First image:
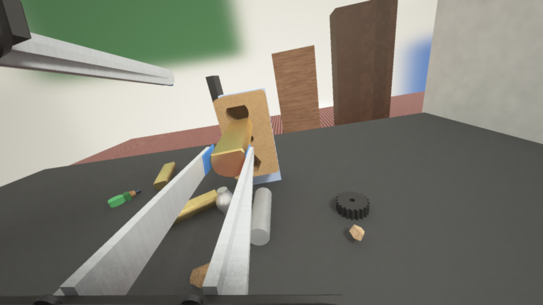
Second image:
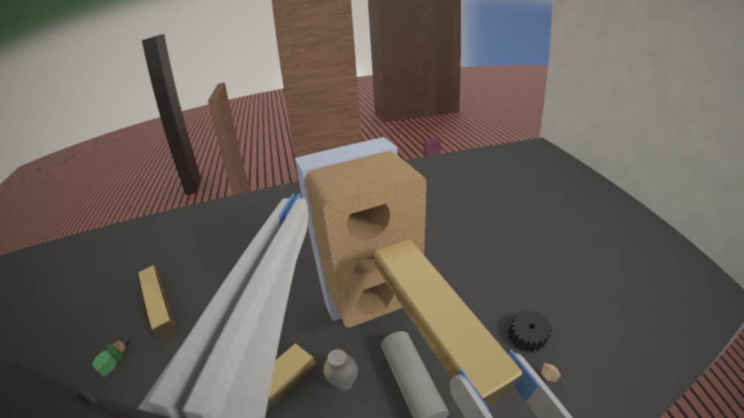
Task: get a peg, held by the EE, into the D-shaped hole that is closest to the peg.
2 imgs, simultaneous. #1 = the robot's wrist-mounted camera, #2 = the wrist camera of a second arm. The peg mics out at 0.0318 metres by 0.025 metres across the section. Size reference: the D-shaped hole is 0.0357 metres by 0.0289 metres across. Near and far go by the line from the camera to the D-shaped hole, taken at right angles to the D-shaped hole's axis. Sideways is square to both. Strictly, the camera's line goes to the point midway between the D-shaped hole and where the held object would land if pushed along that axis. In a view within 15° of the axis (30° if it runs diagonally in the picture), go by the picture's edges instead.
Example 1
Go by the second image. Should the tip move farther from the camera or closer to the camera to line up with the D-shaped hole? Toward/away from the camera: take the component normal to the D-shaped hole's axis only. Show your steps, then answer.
The second image: tip at (393, 253), D-shaped hole at (369, 220)
The first image: tip at (241, 125), D-shaped hole at (237, 113)
Let g be the gap along the axis, d the offset away from the second image's camera, and s the offset to the right in the second image
s ≈ -0.3 mm
In the second image it looks 29.2 mm out along the axis: 0.65 g + 0.76 d = 29.2
In the first image it looks 13.7 mm across the axis (right is positive): 0.95 d + 0.32 s = 13.7
Solving: g = 27.9 mm, d = 14.5 mm
Answer: closer
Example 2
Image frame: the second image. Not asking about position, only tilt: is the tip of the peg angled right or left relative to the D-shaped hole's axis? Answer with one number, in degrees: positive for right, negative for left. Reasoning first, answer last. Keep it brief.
Tip at (393, 253)
50 mm back along its center line: (428, 300)
If it were straight, that would be at (428, 299)
The difference has a component of 0.0 px left
At about 1.6 px/mm, that's 0.0 / 1.6 = 0.0 mm
Its rear end leans asin(0.0 / 50) = 0° that way
Answer: 0
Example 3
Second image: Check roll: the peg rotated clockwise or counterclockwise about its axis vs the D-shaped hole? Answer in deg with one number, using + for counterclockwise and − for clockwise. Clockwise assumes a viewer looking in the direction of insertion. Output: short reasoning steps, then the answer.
Across its tip, its midline runs from (374, 259) to (410, 246)
Matched to the D-shaped hole, that would run from (374, 259) to (410, 247)
So it's rolled about 1° counterclockwise
Answer: 1
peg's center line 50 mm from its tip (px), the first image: (237, 135)
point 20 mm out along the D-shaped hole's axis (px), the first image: (235, 115)
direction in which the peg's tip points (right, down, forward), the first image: [-0.07, -0.38, 0.92]
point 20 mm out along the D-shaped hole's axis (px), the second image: (380, 235)
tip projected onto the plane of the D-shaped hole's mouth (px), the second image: (377, 232)
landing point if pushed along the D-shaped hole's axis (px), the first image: (243, 121)
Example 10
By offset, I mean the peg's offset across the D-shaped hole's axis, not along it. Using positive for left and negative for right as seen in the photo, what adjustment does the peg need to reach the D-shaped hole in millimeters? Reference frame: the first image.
+8.2 mm
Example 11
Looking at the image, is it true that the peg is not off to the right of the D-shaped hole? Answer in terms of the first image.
No
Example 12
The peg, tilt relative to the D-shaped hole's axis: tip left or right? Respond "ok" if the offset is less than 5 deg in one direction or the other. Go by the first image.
ok
